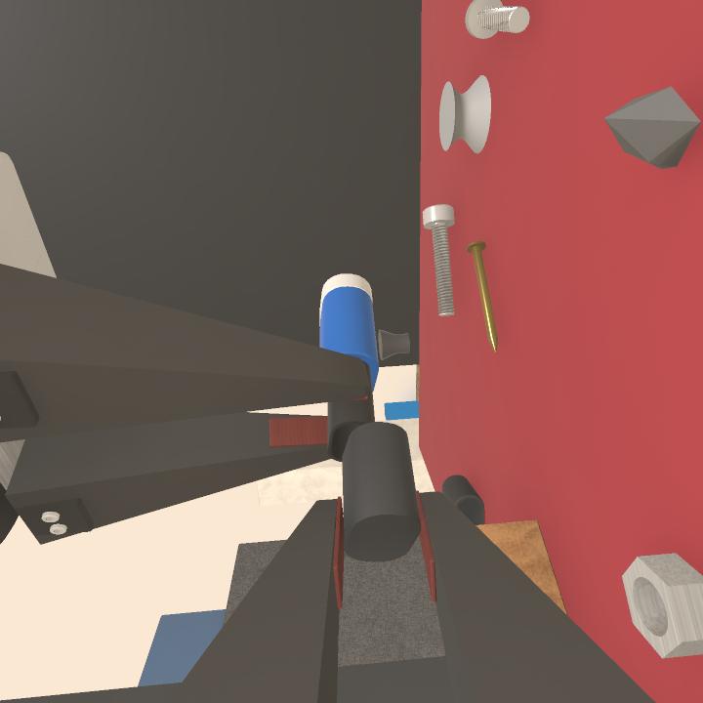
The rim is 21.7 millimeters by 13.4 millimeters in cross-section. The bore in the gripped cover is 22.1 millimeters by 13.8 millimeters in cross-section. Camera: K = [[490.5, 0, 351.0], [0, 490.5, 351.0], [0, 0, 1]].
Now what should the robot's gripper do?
Tilt the gripped cover's tail end 2° farther from the camera, pivoting on its leading end. Twist it 4° counterclockwise, as seen from its tail end. Move the gripped cover 6.8 mm left and 1.4 mm closer to the camera. Then slide it straight on.

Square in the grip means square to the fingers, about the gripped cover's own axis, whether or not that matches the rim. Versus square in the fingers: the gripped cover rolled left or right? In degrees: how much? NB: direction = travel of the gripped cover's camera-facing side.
right, 16°

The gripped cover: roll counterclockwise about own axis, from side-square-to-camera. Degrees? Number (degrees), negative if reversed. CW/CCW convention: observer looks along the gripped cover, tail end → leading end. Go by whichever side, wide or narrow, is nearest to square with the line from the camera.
-16

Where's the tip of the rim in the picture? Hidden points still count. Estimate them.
[351, 443]

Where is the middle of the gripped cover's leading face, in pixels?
[374, 448]

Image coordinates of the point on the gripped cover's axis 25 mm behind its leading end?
[380, 526]

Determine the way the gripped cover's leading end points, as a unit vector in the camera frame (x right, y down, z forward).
[-0.03, -0.68, 0.73]

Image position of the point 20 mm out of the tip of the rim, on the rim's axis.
[353, 504]

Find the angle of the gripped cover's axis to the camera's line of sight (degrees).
54°

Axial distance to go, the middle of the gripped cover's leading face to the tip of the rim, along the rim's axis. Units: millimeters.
1.5 mm

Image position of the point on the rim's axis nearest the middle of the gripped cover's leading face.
[351, 447]

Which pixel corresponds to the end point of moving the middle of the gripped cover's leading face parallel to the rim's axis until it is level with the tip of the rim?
[373, 444]

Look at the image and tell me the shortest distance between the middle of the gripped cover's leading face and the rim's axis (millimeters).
6.9 mm
